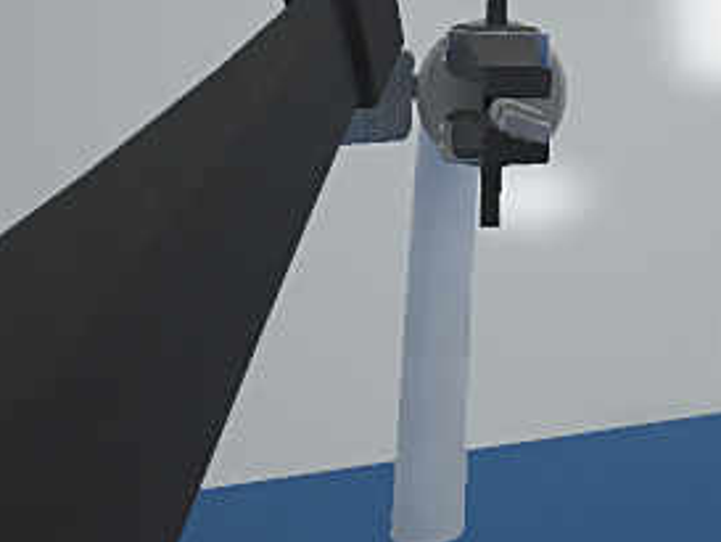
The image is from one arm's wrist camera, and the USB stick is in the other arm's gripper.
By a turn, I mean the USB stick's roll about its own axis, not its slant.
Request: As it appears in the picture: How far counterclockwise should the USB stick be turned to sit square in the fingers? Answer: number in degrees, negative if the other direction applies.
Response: 19

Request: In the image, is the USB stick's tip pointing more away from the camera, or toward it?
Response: Toward
